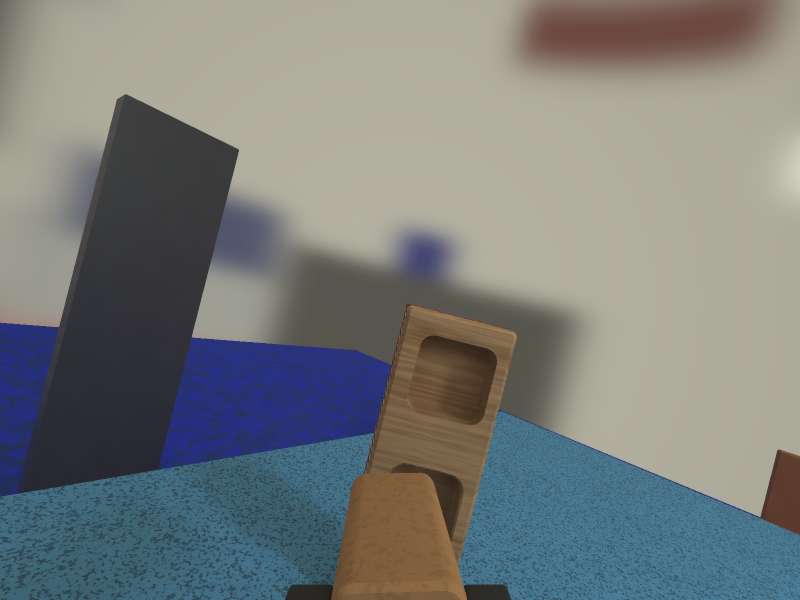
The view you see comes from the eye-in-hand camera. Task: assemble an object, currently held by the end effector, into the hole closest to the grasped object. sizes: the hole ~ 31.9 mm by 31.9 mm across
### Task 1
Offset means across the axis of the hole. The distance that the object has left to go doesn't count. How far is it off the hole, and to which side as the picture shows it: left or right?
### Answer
10.3 mm to the left
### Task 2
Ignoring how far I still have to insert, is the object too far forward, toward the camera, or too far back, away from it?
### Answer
It's too far forward.
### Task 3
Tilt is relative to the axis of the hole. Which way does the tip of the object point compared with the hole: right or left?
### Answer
Left
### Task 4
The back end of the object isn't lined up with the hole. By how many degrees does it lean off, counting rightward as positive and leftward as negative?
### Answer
+3°
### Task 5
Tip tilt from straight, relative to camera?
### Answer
2° away from the camera.
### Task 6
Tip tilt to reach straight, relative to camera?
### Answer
2° toward the camera.
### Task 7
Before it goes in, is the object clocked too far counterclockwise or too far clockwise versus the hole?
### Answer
counterclockwise
